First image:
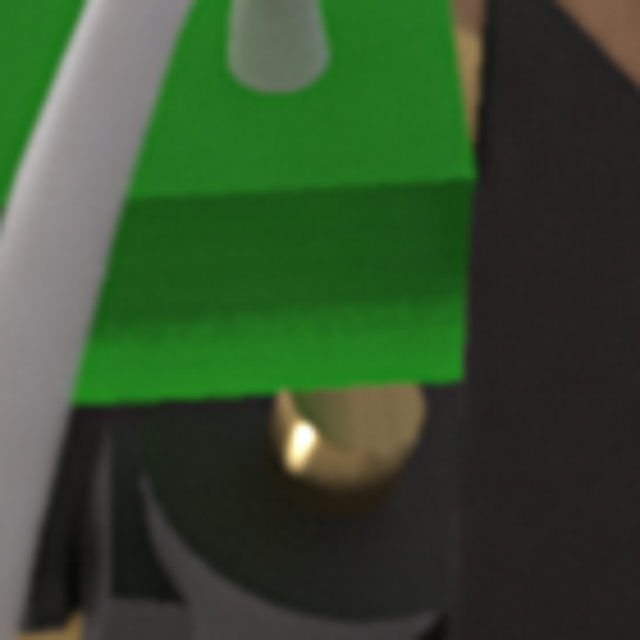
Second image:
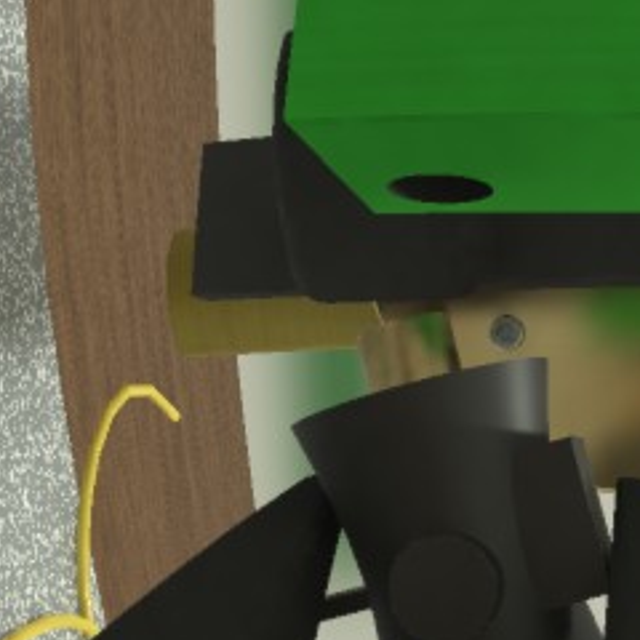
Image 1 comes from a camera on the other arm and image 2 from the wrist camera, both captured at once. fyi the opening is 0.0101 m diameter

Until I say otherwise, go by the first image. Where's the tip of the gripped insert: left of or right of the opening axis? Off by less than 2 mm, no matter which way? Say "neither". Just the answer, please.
right
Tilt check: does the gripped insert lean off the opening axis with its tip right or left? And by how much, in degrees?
right, 16°
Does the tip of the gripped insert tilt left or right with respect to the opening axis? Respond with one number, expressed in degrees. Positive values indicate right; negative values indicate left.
+16
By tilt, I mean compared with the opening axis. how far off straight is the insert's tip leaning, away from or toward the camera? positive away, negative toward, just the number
+4°
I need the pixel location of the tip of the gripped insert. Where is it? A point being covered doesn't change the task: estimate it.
[355, 396]
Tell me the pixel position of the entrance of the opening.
[295, 266]
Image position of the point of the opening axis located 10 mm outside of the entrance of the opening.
[304, 371]
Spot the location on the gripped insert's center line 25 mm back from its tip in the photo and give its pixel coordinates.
[271, 618]
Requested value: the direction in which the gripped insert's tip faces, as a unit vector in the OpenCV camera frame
[0.30, -0.77, -0.57]
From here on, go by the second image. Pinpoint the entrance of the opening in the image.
[440, 189]
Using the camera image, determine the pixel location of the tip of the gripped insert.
[401, 325]
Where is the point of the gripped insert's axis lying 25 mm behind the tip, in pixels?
[472, 590]
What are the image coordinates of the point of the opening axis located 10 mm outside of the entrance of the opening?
[434, 294]
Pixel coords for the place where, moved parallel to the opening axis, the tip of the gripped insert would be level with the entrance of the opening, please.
[409, 190]
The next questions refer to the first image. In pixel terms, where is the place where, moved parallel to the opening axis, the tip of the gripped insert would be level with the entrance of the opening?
[348, 263]
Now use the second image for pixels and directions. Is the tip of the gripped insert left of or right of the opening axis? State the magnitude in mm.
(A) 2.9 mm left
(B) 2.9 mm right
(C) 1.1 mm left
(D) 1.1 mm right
A
